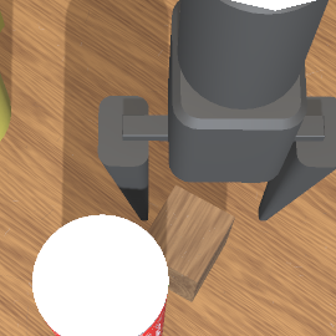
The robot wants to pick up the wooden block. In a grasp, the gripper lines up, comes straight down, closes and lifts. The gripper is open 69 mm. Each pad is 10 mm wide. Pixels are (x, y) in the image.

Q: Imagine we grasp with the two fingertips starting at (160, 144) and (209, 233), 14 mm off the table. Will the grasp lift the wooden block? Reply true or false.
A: false
